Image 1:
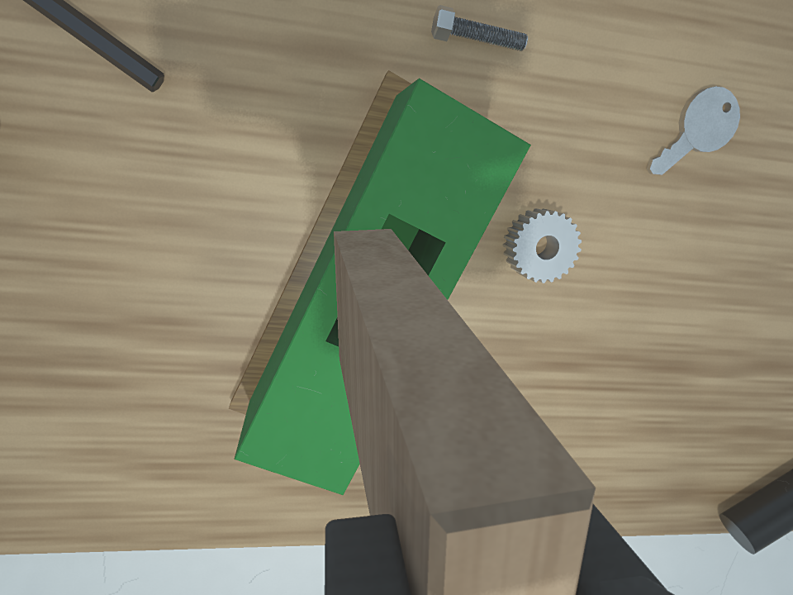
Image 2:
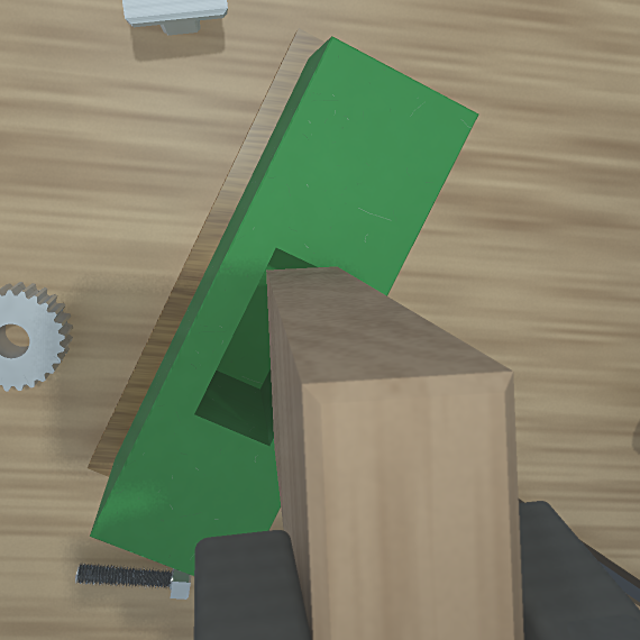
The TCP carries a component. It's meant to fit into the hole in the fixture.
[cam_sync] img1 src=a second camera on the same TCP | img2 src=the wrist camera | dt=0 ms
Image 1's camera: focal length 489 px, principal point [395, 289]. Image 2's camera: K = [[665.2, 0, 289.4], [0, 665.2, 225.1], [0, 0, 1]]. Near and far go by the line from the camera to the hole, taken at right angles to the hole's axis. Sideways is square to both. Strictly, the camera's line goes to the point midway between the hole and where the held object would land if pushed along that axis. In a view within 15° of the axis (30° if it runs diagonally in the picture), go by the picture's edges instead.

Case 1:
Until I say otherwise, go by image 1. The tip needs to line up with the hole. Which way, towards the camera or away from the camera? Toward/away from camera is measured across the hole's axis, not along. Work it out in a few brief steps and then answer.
Image 1: tip at [363, 295], hole at [385, 292]
Image 2: tip at [305, 355], hole at [272, 348]
Let g be the gap along the axis, d the offset away from image 1's camera, and s the offset to the right in image 1
s ≈ -6.2 mm
In image 1 it looks -2.2 mm out along the axis: 0.3 g + 0.95 d + 0.07 s = -2.2
In image 2 it looks 3.3 mm out along the axis: 0.31 g - 0.94 d + 0.16 s = 3.3
Solving: g = 4.2 mm, d = -3.2 mm
Final answer: Away
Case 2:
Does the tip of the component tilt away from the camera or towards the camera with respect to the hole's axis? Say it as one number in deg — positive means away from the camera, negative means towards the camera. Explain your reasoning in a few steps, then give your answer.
Tip at [363, 295]
50 mm back along its center line: [398, 387]
If it were straight, that would be at [388, 363]
The difference has a component of 26.5 px away from the camera
At about 4.63 px/mm, that's 26.5 / 4.63 = 5.7 mm
Its tail end leans asin(5.7 / 50) = 7° that way, so its tip points towards the camera
Final answer: -7
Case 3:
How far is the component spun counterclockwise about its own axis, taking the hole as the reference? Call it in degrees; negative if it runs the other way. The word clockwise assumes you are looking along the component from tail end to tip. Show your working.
Across its tip, its midline runs from [340, 297] to [386, 293]
Matched to the hole, that would run from [342, 286] to [383, 303]
So it's rolled about 28° counterclockwise
Final answer: 28
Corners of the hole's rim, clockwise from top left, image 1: [389, 213], [445, 242], [381, 364], [325, 341]
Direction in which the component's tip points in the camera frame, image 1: [-0.20, -0.36, 0.91]
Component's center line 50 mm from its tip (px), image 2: [333, 426]
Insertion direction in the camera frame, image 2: [-0.11, -0.12, 0.99]
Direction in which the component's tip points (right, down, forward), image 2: [-0.06, -0.02, 1.00]
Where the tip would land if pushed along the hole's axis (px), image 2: [302, 349]
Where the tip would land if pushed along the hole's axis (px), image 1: [362, 291]
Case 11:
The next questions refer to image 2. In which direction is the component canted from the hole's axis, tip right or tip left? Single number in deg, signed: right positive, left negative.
0
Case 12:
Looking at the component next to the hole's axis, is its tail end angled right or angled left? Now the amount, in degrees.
0°
